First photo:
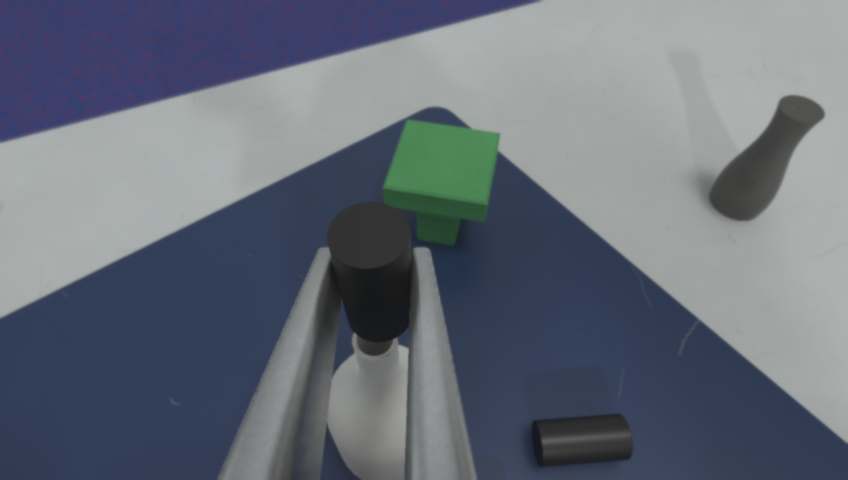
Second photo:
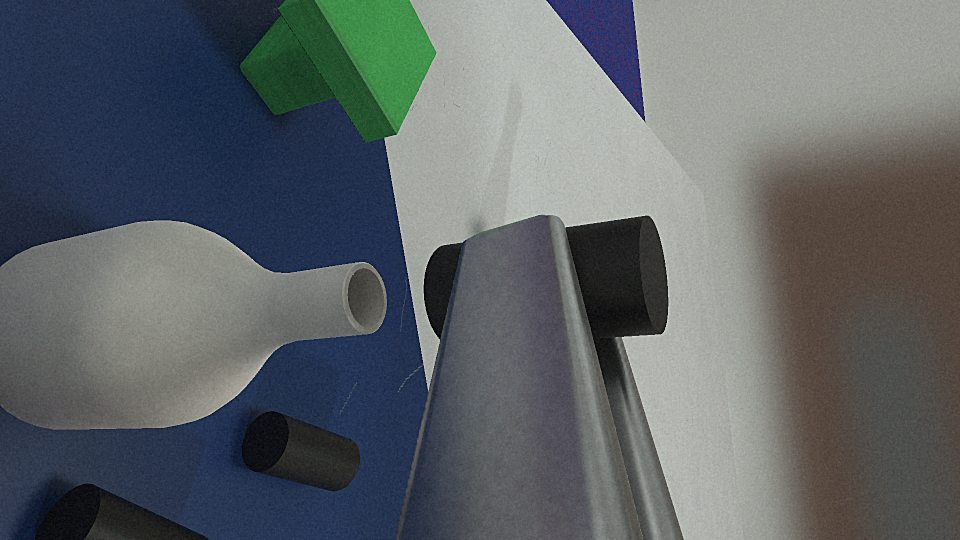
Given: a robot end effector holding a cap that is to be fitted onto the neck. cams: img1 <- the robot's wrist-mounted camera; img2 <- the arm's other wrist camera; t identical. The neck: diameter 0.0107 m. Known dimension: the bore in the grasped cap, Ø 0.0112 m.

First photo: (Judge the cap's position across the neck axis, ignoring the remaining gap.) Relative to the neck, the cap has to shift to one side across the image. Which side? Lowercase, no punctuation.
left
